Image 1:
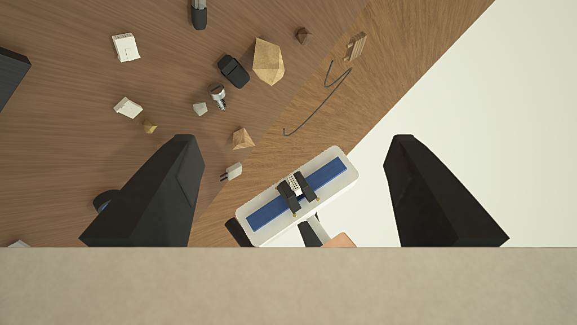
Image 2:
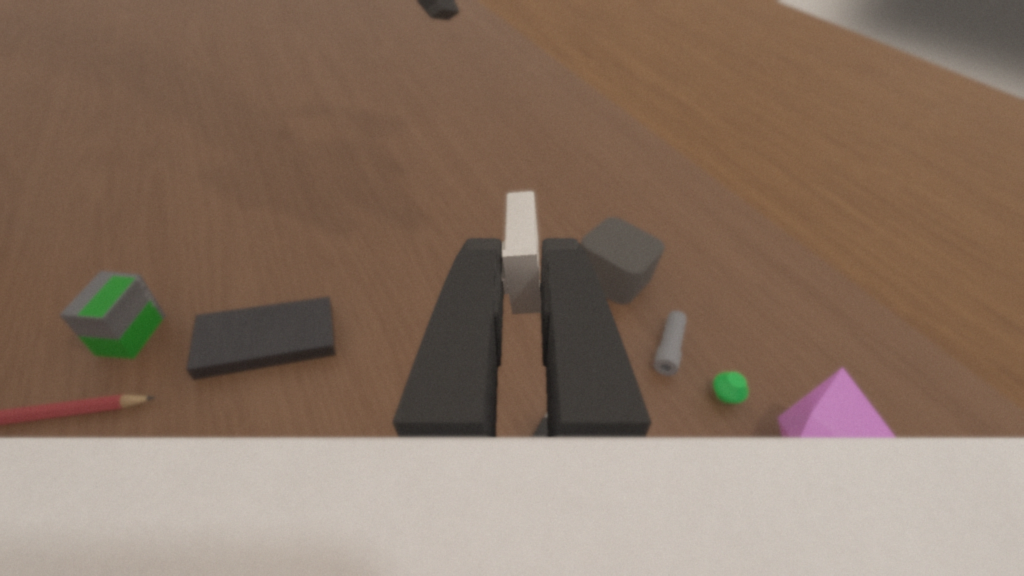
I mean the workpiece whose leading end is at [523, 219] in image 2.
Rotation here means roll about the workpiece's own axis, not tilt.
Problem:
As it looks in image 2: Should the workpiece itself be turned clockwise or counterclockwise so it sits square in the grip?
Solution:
Clockwise

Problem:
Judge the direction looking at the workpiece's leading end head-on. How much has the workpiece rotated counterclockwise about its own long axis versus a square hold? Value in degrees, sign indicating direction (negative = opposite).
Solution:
-5.4
